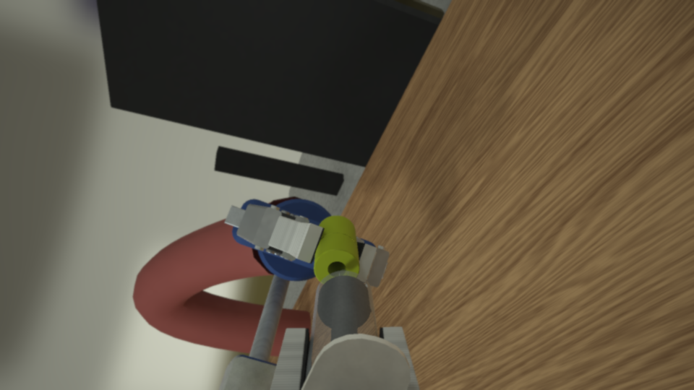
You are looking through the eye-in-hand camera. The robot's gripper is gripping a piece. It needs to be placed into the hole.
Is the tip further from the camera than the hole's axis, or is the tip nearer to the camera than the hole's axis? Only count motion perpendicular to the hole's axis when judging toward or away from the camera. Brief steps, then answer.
Tip at [343, 273], hole at [336, 269]
Gap along the axis ≈ 1.9 mm
Pushed straight in, it lands at [343, 270]
Its miss has a component of 1.7 px further from the camera
Scale that way ≈ 2.16 px/mm
Offset = 1.7 / 2.16 = 0.8 mm
Final answer: further
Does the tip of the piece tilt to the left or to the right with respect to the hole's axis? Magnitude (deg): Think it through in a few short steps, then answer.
Tip at [343, 273]
50 mm back along its center line: [344, 377]
If it were straight, that would be at [349, 388]
The difference has a component of 4.0 px to the left
At about 3.96 px/mm, that's 4.0 / 3.96 = 1.0 mm
Its tail end leans asin(1.0 / 50) = 1° that way, so its tip points to the right
Final answer: right, 1 deg
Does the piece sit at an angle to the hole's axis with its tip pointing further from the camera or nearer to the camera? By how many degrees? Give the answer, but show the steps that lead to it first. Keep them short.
If it were straight, the piece would be seen about 35° from end-on
It's seen about 30° from end-on
Its tail end leans 35 - 30 = 5° nearer to the camera, so its tip points further from the camera
Final answer: further, 5 deg
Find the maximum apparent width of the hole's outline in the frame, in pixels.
19 px
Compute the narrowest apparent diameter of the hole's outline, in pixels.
16 px
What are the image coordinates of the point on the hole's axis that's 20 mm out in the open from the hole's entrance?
[337, 303]
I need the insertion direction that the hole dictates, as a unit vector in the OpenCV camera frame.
[-0.03, -0.38, 0.92]
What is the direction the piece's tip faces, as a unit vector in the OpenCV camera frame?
[-0.01, -0.31, 0.95]
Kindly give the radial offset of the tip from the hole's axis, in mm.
2.8 mm
